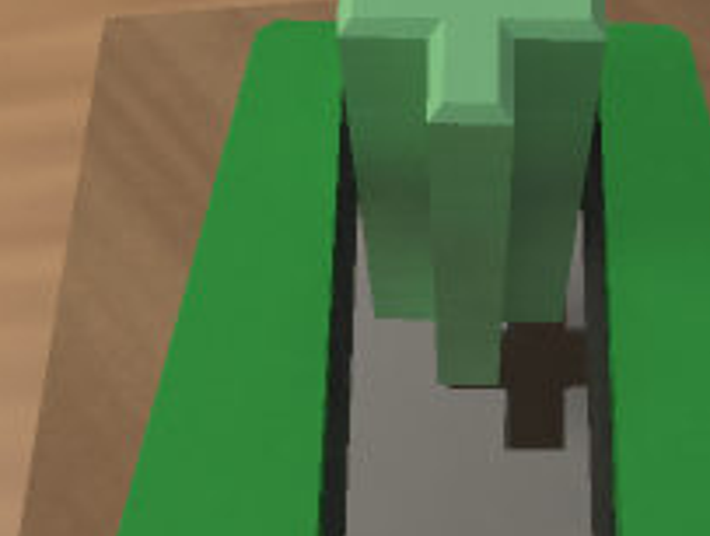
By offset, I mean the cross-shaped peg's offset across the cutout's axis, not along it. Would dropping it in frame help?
Yes
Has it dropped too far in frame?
No
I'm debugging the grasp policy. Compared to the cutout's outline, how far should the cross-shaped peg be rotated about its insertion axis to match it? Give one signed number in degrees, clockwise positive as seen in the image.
2°
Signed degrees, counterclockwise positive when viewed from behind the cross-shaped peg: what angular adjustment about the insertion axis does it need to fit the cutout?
-2
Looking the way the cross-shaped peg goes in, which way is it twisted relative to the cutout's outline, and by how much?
Counterclockwise, 2°
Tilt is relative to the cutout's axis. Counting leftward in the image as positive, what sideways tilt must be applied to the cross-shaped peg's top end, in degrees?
14°
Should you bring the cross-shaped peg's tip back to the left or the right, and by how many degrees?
The right, 14°
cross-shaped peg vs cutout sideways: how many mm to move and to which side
2.7 mm, right
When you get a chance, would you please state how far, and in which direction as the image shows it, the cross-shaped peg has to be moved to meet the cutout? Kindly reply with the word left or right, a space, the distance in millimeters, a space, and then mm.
right 2.7 mm
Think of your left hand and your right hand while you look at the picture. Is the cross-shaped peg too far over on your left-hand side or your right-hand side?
It's too far over on the left-hand side.
